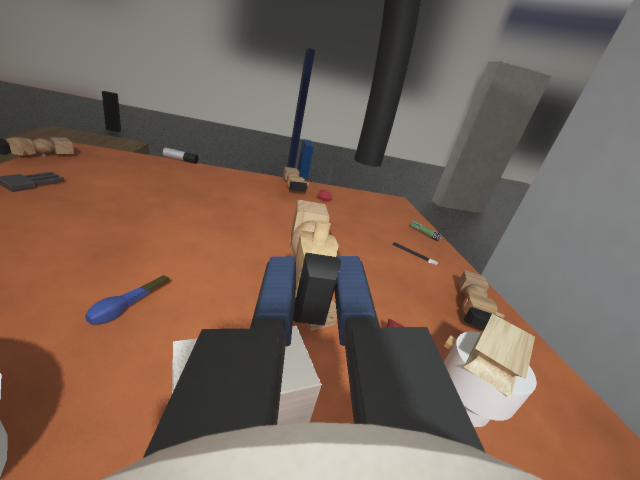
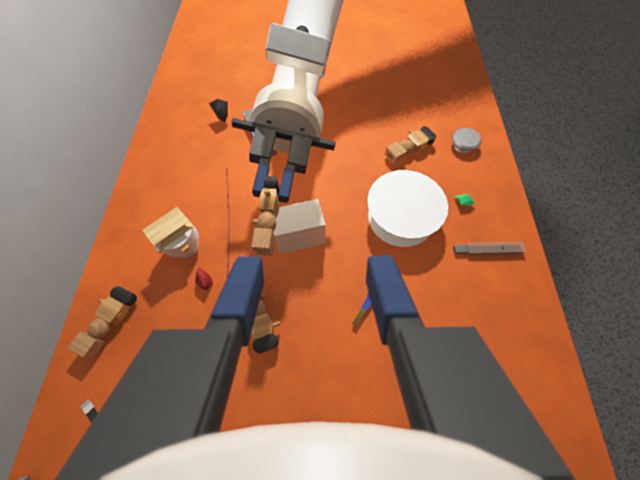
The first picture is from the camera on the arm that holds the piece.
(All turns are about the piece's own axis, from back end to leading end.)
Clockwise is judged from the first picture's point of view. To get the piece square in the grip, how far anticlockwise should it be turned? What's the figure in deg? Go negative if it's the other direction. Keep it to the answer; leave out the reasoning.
12
